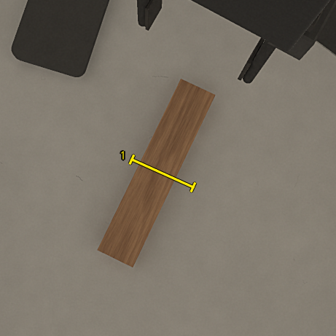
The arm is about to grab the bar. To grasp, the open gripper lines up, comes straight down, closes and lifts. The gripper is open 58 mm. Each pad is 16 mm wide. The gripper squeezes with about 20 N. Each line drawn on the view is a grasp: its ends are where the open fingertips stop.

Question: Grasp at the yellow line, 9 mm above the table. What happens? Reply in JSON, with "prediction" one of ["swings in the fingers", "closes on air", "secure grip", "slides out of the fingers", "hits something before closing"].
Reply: {"prediction": "secure grip"}
